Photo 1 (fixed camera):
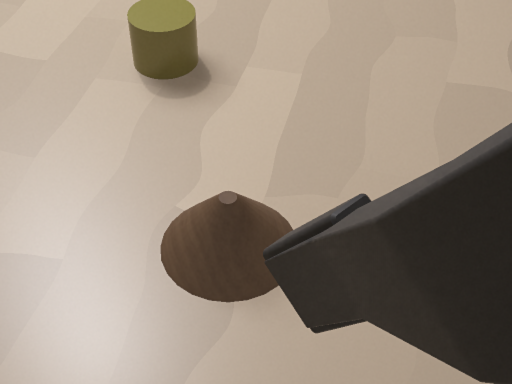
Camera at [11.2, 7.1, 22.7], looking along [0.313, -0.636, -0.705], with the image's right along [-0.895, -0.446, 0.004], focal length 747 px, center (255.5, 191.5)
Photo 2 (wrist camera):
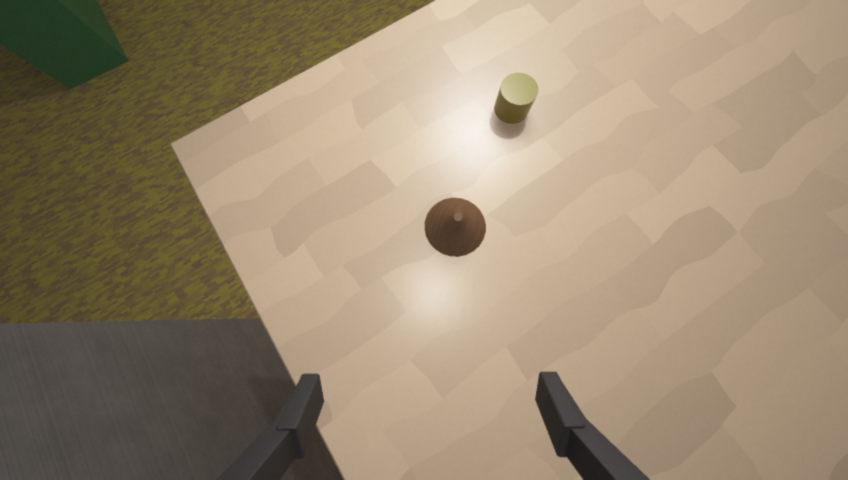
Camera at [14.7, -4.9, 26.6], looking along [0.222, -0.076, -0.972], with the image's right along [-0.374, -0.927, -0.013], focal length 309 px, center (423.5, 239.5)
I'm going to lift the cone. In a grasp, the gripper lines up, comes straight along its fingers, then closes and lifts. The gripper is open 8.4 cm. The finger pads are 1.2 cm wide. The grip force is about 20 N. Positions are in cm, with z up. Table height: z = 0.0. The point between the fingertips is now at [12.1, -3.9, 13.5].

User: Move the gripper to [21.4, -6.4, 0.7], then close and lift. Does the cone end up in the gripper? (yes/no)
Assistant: no
